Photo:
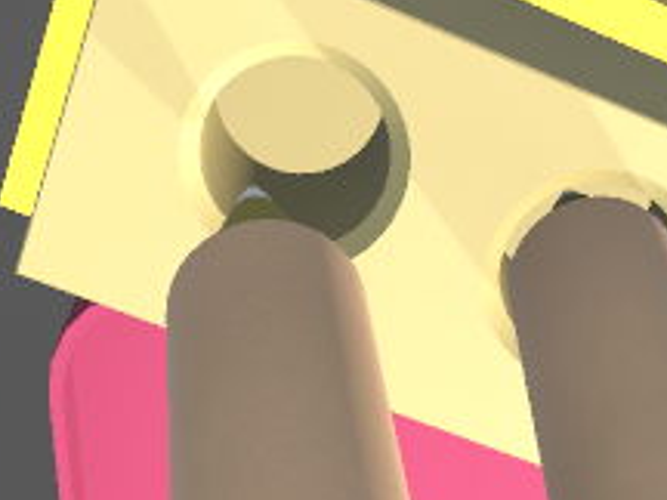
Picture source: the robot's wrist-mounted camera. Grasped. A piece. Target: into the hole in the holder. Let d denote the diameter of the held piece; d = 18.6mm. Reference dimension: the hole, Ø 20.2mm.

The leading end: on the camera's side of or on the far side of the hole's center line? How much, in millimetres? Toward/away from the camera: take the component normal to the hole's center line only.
Far side, 3.1 mm
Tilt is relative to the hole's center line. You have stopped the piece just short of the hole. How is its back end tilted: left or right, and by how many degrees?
Right, 6°
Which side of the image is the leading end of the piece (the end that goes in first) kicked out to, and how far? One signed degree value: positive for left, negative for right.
6°
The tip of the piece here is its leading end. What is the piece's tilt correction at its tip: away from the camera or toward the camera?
The tip needs 4° away from the camera.
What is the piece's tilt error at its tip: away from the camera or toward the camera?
The tip is off by 4° toward the camera.
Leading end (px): (253, 194)
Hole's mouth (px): (294, 161)
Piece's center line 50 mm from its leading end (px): (283, 452)
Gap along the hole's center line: 2.7 mm
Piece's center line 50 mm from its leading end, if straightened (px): (224, 410)
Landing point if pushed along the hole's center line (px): (254, 185)
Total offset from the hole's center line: 5.0 mm
